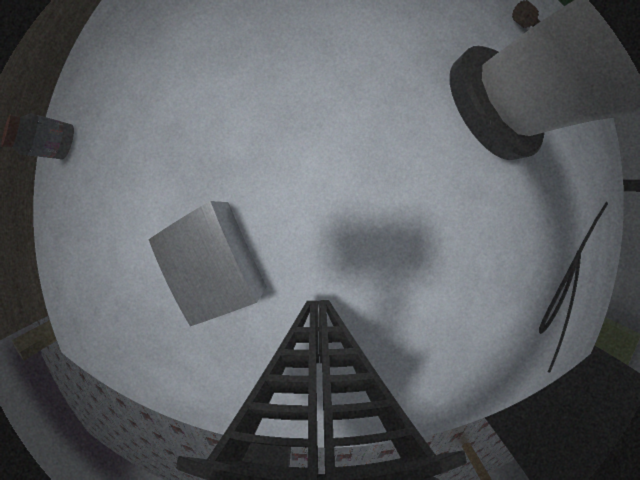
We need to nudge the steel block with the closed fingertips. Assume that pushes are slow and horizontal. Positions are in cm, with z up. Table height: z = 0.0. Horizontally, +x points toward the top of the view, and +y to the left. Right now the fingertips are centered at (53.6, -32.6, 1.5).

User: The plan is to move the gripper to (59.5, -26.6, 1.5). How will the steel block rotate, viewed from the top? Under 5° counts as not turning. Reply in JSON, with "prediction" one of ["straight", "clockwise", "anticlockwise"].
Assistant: {"prediction": "anticlockwise"}
